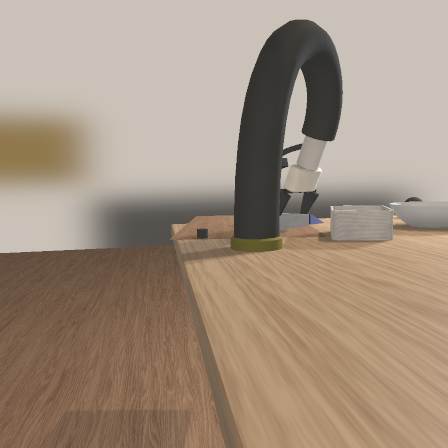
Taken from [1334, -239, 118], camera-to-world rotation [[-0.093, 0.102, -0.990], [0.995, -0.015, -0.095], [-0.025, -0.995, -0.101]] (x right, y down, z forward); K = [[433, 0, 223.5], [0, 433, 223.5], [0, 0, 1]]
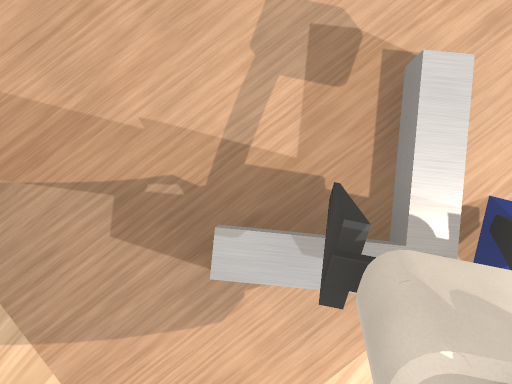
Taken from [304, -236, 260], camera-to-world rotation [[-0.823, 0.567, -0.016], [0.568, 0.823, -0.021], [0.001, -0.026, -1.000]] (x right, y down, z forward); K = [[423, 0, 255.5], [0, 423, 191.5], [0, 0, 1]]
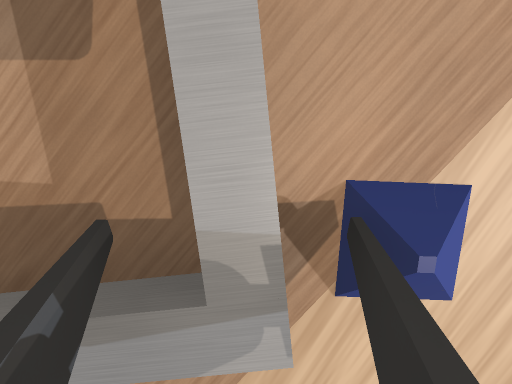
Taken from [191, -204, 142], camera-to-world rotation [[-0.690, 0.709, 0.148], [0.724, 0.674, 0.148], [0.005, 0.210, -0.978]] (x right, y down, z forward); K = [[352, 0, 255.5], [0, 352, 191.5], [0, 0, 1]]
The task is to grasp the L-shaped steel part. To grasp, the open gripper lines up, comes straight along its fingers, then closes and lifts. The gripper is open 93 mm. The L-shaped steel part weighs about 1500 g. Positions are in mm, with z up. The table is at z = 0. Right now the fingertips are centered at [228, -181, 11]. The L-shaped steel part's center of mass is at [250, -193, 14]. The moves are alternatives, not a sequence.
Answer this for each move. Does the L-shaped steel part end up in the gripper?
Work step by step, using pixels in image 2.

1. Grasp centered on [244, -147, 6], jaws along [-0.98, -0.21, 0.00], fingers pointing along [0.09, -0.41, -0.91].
Open fingertips: [370, 326] and [476, 212]
Their height above the table: 6 mm
Way in: clear.
The fingers overlap it by 27 mm from their tips.
They meet a corner or a slope.
That's too steep for friction to hold.
Answer: No.

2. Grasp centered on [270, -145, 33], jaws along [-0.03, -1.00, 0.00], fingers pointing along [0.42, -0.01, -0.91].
Open fingertips: [357, 233] and [453, 381]
Their height above the table: 33 mm
Way in: clear.
Between the pads: nothing. They close 2 mm short of it.
Answer: No.
